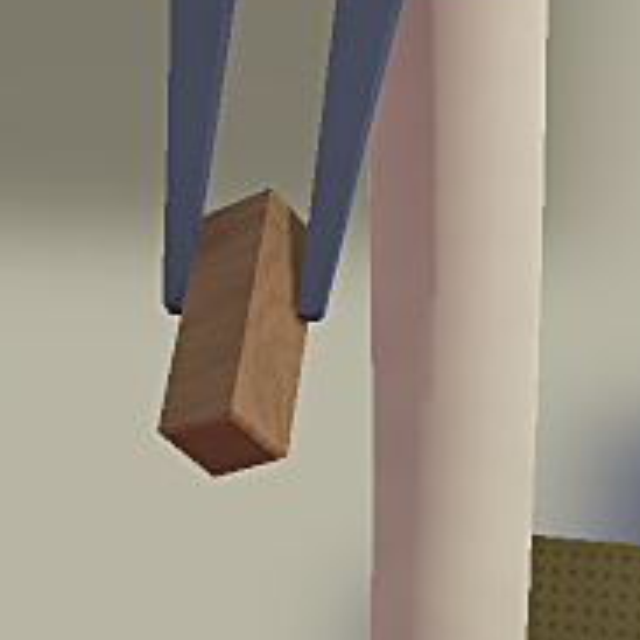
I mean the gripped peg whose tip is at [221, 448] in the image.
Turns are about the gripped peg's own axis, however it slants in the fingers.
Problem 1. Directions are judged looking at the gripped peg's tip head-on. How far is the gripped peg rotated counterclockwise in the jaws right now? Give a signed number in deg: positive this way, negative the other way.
29

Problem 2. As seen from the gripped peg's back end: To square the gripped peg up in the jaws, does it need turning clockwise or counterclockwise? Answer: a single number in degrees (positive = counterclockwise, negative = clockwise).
29
